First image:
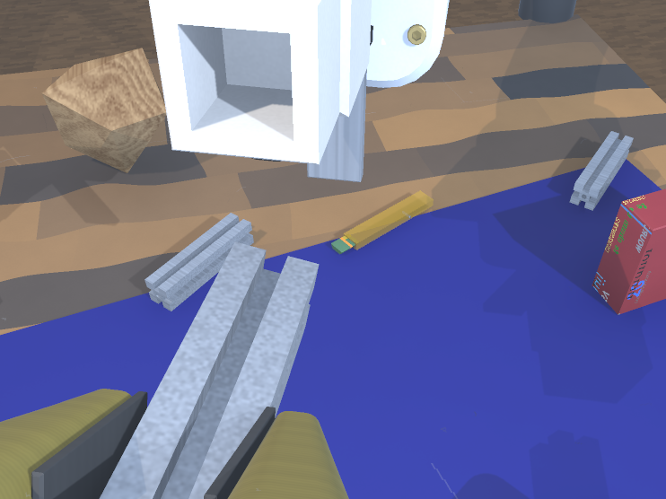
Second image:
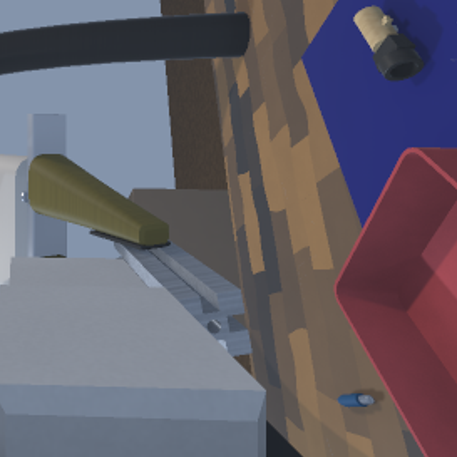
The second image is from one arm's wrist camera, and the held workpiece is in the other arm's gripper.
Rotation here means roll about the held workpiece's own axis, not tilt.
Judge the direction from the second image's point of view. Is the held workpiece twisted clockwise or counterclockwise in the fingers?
counterclockwise
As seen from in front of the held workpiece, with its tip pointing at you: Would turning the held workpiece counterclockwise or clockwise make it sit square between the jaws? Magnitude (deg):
10° clockwise
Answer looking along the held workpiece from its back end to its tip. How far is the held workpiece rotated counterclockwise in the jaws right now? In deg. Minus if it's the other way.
-10
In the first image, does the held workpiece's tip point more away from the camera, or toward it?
away
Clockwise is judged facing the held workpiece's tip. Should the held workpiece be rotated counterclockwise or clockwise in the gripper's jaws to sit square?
clockwise
